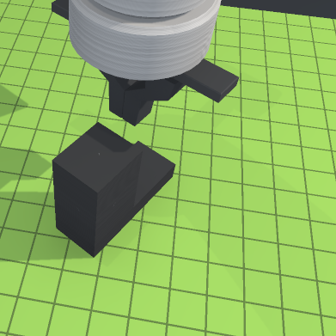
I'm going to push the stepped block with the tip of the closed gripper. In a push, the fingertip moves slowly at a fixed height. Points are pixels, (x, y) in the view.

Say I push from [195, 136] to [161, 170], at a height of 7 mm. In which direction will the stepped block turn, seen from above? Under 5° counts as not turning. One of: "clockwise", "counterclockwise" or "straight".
straight
